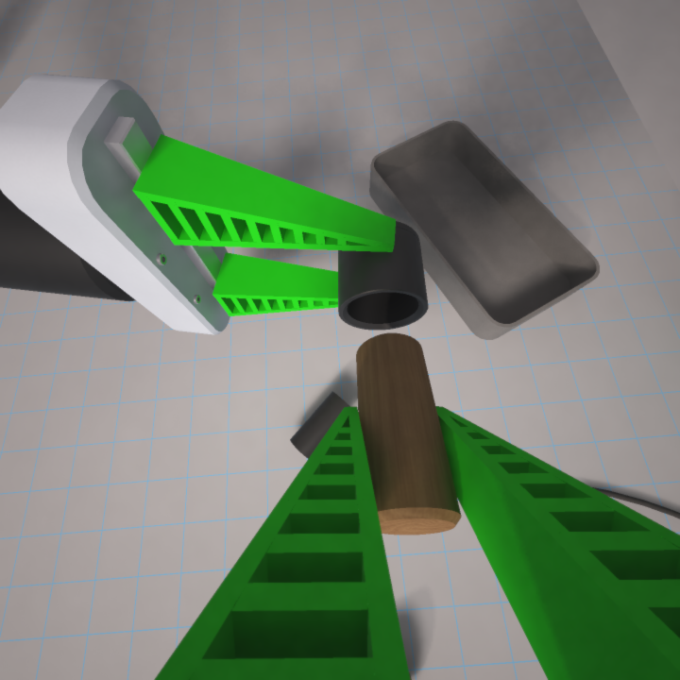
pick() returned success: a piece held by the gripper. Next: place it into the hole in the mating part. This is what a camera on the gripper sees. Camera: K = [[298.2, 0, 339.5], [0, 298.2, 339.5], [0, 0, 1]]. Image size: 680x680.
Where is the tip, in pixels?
[388, 351]

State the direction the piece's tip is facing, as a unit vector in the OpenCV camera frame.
[0.01, -0.75, 0.67]

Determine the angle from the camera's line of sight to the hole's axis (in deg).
63°

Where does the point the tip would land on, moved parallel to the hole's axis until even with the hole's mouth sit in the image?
[385, 307]

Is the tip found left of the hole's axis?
No

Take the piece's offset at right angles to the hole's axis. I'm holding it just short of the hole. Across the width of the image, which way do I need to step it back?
To the left.

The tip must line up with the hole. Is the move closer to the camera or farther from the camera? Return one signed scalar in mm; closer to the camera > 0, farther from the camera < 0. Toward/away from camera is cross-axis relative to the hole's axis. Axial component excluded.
-5.5

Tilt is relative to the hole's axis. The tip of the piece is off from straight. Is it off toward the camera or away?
away

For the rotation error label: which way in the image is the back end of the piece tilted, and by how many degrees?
Right, 3°

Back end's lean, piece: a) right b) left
a
